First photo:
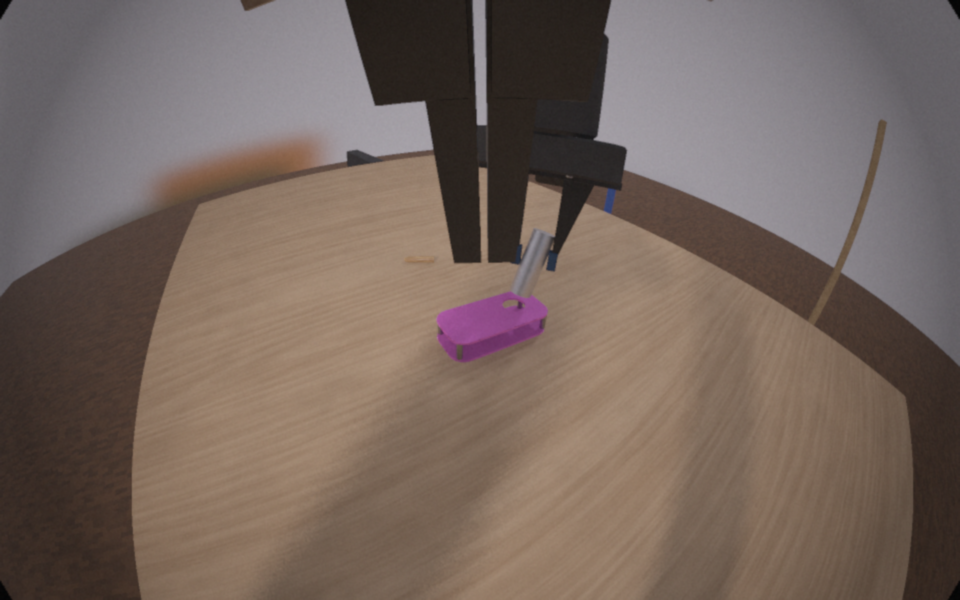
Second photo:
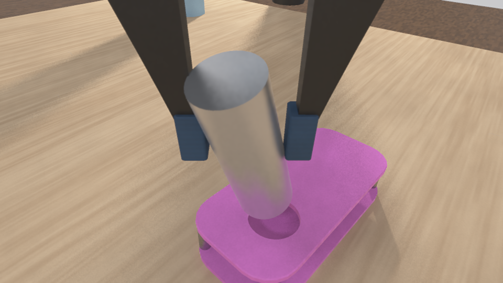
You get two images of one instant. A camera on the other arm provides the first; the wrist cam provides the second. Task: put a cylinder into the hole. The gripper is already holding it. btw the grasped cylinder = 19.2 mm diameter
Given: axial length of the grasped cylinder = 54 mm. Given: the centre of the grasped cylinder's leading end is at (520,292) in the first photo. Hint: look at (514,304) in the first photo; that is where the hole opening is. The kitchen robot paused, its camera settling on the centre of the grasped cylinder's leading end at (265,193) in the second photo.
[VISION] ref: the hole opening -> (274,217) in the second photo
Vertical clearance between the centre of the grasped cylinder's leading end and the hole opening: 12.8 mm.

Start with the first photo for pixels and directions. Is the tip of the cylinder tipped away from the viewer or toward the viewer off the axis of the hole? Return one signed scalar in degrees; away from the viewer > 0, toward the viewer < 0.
-15
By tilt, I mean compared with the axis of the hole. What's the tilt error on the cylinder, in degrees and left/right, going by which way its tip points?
14° left
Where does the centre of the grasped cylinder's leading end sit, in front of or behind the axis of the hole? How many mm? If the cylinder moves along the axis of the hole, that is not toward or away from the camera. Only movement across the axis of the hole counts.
0 mm
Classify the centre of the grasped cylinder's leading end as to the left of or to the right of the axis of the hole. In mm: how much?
Right, 4 mm
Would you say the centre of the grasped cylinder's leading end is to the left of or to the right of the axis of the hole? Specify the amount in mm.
Right, 4 mm
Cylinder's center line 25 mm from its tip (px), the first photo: (531,265)
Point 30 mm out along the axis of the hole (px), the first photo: (517,274)
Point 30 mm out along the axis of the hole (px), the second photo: (279,155)
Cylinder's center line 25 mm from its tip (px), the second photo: (251,153)
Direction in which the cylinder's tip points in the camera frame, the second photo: [0.20, 0.60, 0.78]
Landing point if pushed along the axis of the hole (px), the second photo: (263,217)
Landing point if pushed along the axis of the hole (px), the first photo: (518,305)
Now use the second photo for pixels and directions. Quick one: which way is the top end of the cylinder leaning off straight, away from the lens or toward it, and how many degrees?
Toward the lens, 18°
